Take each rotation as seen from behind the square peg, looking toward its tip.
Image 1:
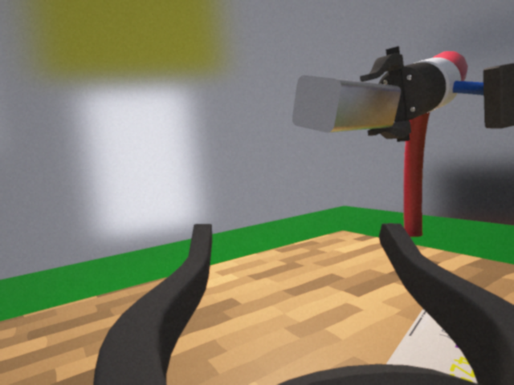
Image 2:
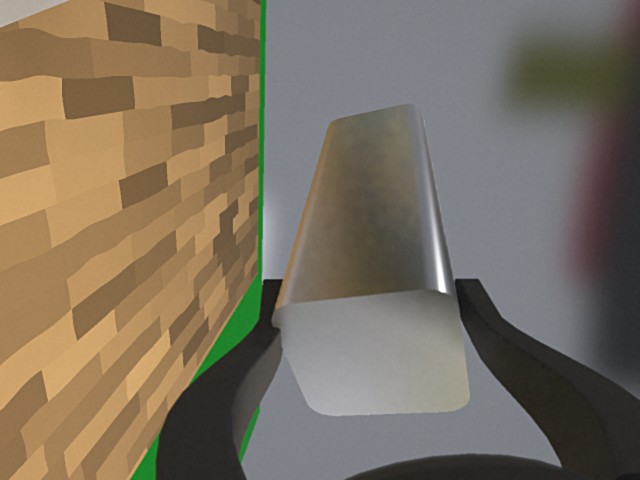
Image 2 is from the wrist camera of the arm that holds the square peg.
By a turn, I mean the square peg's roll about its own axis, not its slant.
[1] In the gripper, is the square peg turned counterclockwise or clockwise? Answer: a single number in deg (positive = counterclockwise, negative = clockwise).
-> 17
